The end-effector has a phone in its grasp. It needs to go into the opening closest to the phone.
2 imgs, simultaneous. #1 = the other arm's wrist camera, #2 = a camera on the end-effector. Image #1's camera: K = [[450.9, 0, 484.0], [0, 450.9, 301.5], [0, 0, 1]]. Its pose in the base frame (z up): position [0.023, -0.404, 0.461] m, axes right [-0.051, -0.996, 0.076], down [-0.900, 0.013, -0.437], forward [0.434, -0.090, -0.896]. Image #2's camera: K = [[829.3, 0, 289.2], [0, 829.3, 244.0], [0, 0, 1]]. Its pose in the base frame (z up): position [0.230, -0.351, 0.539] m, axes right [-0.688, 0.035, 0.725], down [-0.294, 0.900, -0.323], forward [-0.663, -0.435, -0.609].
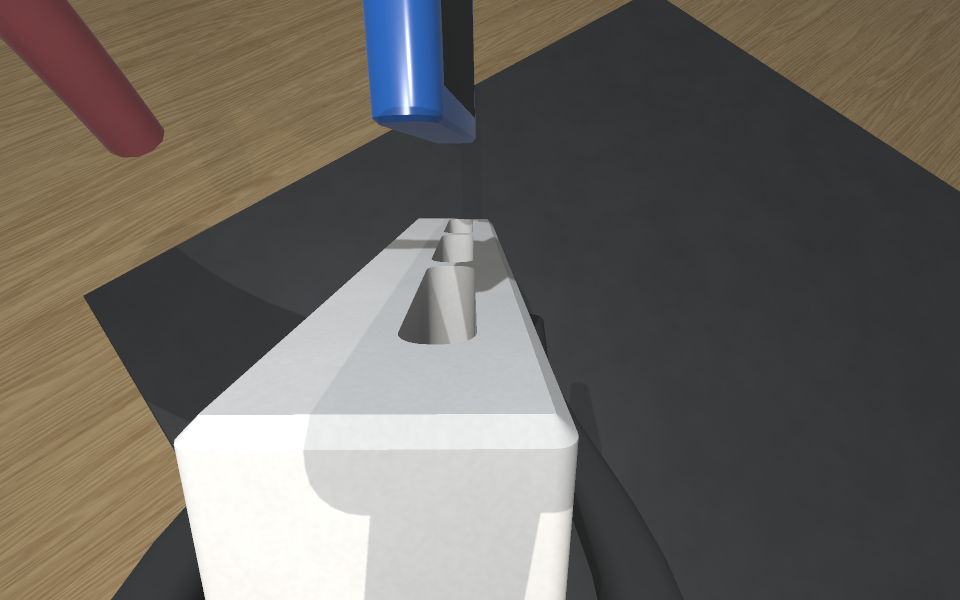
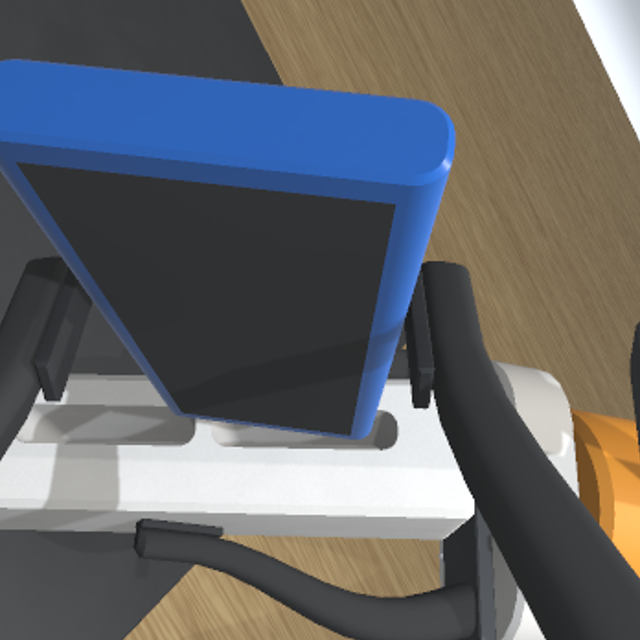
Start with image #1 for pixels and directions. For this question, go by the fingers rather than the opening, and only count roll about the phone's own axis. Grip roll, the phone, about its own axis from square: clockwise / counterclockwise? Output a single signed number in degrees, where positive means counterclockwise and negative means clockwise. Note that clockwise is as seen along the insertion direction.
-7
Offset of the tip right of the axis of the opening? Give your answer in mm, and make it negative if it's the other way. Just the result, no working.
-1.2
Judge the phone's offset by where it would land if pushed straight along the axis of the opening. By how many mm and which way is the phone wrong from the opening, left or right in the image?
1.2 mm left
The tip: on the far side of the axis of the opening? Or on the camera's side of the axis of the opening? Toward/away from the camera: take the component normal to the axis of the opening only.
far side
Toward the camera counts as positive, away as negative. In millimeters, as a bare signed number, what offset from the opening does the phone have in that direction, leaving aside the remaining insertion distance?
-8.2
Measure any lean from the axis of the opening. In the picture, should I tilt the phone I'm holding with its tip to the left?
Yes
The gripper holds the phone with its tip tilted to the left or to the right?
The tip is tilted to the right.
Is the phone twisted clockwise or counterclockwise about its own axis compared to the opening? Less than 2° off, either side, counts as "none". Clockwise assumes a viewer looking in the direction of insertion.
clockwise
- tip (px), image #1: (436, 135)
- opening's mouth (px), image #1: (445, 293)
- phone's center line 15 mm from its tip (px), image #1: (432, 44)
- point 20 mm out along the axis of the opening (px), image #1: (444, 181)
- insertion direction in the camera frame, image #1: [-0.01, 0.96, 0.28]
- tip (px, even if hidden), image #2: (269, 408)
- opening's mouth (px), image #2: (304, 428)
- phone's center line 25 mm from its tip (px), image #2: (264, 381)
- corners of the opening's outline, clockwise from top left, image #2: (213, 407), (397, 410), (398, 450), (210, 446)
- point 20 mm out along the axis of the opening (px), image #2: (303, 409)
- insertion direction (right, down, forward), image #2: [0.03, 0.43, 0.90]
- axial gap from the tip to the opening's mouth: 28.0 mm
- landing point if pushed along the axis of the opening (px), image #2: (274, 434)
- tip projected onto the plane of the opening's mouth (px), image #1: (439, 283)
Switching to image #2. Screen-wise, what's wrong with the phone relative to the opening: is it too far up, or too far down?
It's too far down on the screen.
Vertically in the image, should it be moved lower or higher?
Higher
